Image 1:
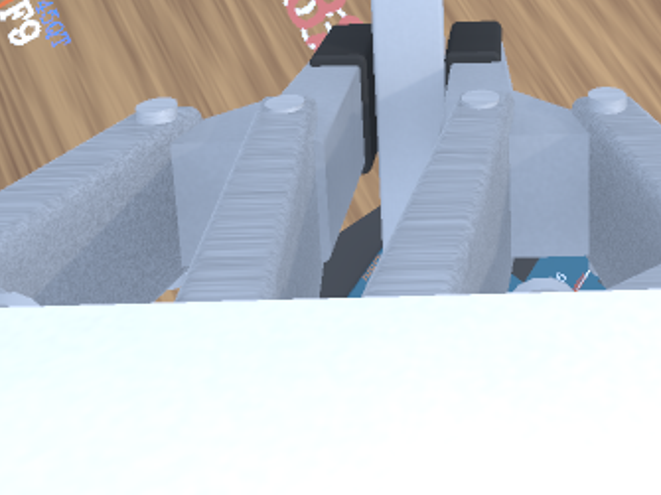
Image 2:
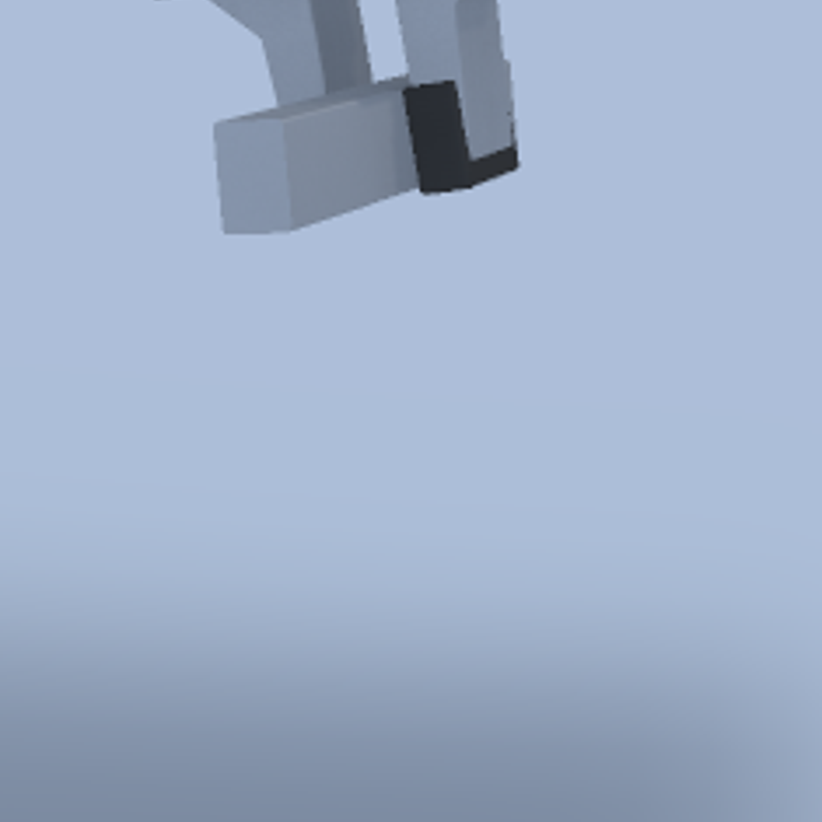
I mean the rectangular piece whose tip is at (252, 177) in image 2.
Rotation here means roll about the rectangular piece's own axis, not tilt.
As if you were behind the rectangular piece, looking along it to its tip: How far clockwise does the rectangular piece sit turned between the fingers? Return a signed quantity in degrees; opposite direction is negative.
-5
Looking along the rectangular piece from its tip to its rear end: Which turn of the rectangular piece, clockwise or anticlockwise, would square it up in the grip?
Anticlockwise
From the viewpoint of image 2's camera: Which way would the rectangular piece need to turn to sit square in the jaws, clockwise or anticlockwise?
Anticlockwise
